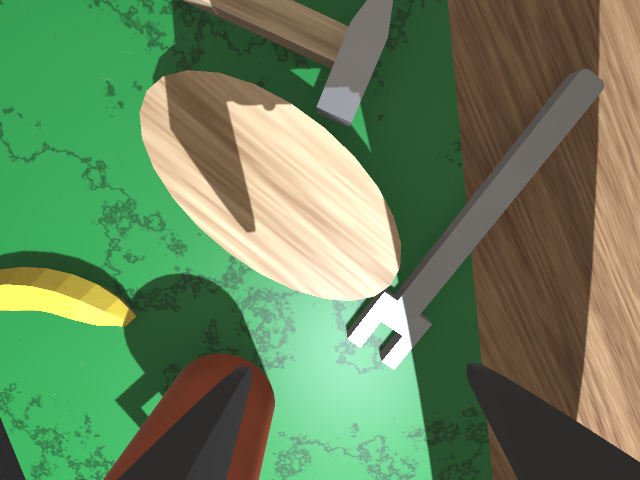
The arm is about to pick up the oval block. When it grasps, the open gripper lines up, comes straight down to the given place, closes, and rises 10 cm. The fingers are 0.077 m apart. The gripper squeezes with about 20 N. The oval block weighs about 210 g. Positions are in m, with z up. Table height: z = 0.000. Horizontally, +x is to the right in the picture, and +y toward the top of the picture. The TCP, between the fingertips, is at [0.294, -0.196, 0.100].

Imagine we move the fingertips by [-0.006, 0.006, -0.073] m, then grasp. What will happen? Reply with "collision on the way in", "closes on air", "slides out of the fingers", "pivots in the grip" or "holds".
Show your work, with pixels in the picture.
Open fingertips: [267, 288] and [404, 286]
Their height above the table: 0.027 m
Way in: clear.
The fingers overlap it by 0.007 m from their tips.
They meet a corner or a slope.
That's too steep for friction to hold.
Answer: slides out of the fingers

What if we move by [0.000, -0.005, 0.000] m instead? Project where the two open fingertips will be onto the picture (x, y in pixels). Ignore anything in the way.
[252, 384] and [465, 382]

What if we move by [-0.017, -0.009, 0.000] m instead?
[206, 393] and [417, 391]

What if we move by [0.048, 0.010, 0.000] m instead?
[385, 348] and [607, 345]

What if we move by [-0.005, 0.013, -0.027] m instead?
[253, 308] and [433, 305]

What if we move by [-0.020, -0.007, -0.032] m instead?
[223, 346] and [392, 344]

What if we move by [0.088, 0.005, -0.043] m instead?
[454, 312] and [618, 310]

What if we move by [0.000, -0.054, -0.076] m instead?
[281, 380] and [408, 379]

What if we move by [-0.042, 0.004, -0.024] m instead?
[167, 330] and [346, 328]
